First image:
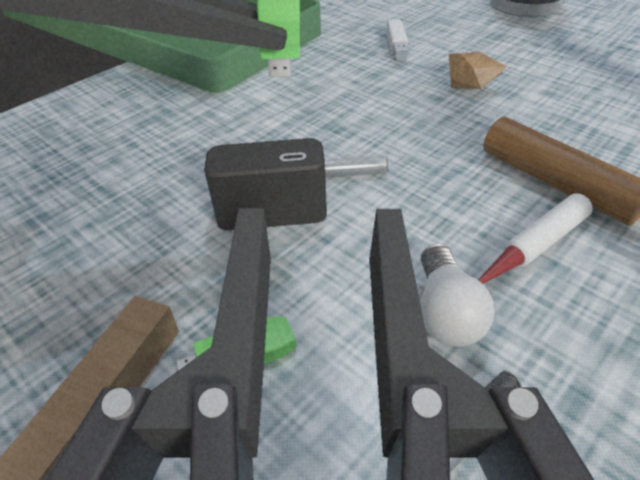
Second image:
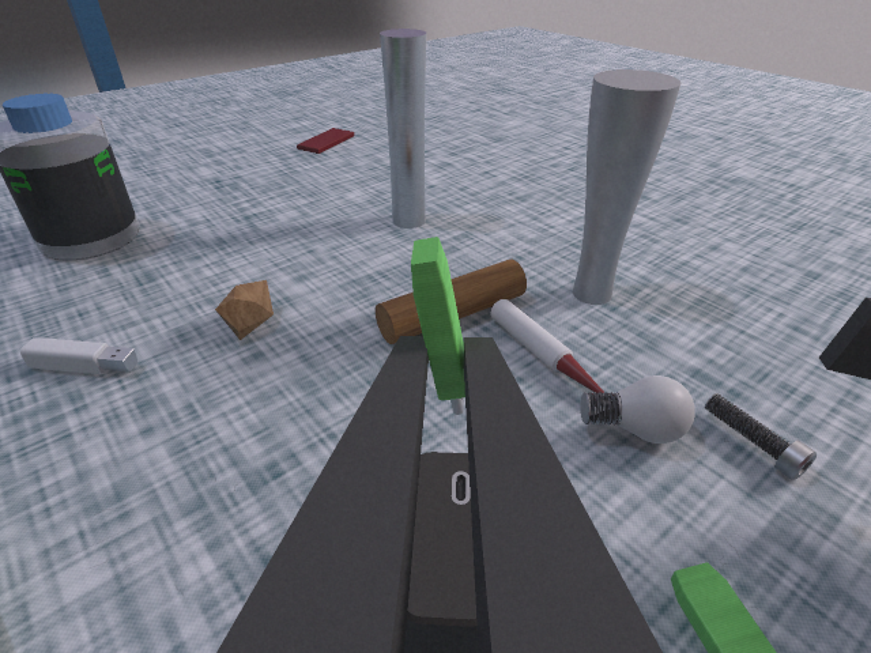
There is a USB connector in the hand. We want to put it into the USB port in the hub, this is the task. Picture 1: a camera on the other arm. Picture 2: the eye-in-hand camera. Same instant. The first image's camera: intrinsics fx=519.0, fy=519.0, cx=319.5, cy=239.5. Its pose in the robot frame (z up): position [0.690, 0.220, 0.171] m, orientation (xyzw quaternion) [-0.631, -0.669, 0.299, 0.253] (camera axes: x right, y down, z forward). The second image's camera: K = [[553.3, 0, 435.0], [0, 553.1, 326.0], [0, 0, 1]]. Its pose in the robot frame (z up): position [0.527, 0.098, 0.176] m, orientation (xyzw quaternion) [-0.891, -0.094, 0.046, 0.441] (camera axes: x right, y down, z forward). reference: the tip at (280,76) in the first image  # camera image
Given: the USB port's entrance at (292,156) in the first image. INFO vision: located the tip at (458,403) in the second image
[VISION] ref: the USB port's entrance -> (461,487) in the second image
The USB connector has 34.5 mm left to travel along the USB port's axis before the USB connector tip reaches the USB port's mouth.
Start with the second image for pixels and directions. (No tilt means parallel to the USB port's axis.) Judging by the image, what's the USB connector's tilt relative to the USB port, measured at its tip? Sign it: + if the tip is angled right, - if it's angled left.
11°
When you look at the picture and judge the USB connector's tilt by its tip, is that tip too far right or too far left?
The tip is too far right.
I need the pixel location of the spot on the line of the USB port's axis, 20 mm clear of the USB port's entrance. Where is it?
(463,438)
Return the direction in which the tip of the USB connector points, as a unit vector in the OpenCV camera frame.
[0.19, 0.83, 0.53]
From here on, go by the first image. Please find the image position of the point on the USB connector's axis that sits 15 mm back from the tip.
(279,33)
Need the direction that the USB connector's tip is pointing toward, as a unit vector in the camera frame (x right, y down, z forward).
[-0.02, 0.84, 0.54]
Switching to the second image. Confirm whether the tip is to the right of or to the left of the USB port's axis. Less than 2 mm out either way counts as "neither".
neither
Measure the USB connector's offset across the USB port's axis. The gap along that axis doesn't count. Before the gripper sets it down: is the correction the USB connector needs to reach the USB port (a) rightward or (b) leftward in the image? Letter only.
a
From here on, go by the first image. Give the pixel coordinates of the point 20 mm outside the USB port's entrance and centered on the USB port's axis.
(288,113)
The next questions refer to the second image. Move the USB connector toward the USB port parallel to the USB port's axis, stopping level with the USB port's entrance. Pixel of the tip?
(455,493)
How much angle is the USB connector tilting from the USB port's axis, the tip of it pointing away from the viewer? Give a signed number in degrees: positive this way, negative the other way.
-4
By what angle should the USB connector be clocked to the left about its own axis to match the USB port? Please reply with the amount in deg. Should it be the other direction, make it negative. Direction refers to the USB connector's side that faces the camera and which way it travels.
2
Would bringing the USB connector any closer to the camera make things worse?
Yes
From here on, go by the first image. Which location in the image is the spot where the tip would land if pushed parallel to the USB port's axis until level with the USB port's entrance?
(287,155)
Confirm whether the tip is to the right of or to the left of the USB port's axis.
Left
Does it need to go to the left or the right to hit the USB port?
right
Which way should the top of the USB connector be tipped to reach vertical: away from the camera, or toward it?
toward
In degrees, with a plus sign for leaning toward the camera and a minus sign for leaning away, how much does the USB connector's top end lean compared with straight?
-11°
